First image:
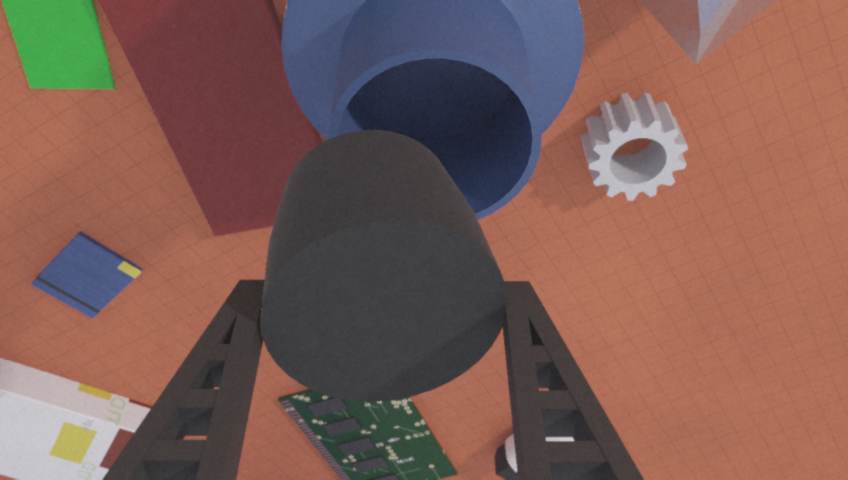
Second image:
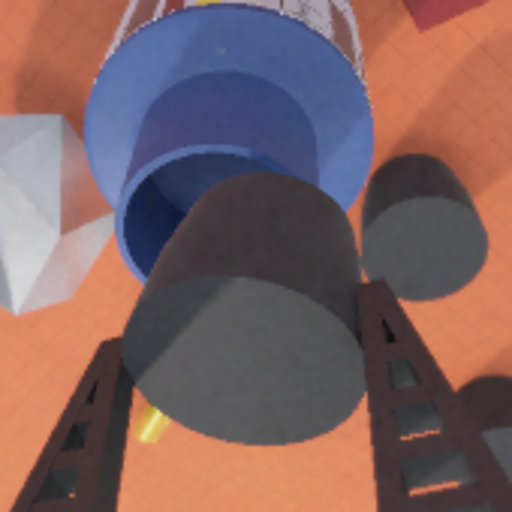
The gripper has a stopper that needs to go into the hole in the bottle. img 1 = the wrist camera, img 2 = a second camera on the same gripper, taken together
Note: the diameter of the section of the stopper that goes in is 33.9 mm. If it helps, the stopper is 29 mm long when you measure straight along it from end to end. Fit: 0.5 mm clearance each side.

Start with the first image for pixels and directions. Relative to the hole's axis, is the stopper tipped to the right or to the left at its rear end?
right

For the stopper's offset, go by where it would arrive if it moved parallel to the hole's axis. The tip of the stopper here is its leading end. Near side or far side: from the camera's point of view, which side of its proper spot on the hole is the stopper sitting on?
Far side

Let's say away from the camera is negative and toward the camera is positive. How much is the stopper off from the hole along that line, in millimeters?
-4.0 mm

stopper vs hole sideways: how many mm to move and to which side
11.4 mm, right

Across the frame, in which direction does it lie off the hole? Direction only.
left

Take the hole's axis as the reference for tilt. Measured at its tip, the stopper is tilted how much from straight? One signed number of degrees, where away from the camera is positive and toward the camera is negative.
+2°

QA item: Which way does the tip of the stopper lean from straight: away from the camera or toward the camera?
The tip leans 2° away from the camera.
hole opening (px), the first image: (434, 146)
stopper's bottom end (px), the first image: (367, 201)
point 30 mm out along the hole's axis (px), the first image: (437, 257)
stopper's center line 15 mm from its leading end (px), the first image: (376, 257)
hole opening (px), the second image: (217, 234)
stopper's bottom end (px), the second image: (270, 242)
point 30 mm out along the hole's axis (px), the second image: (205, 346)
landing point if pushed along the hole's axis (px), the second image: (272, 203)
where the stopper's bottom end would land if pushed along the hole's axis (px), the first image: (370, 162)

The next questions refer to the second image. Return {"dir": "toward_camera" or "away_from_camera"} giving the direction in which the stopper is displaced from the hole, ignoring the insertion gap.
{"dir": "toward_camera"}
